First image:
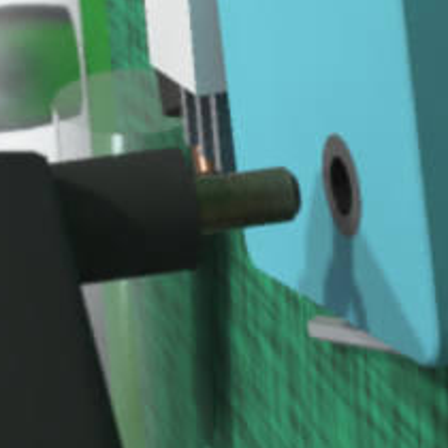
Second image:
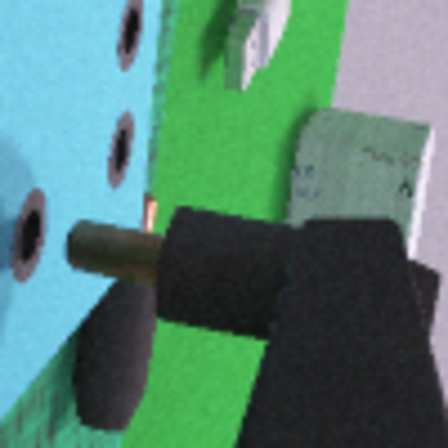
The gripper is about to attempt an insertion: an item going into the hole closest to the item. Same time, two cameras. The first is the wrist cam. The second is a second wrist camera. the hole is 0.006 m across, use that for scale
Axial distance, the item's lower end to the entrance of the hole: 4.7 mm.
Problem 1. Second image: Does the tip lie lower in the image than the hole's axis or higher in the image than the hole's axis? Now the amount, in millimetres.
Higher, 0.1 mm
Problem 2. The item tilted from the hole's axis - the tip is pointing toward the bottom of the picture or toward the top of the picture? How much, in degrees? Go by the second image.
0°
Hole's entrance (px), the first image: (341, 185)
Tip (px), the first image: (294, 192)
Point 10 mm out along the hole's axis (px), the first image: (241, 199)
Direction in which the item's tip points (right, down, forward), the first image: [0.99, -0.12, 0.07]
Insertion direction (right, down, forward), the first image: [0.99, -0.12, 0.07]
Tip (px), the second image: (70, 243)
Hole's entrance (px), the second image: (30, 236)
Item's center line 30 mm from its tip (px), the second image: (353, 297)
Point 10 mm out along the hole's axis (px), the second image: (119, 254)
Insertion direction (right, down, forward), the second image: [-0.98, -0.17, 0.13]
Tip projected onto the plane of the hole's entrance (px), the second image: (29, 234)
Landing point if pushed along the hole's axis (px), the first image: (340, 186)
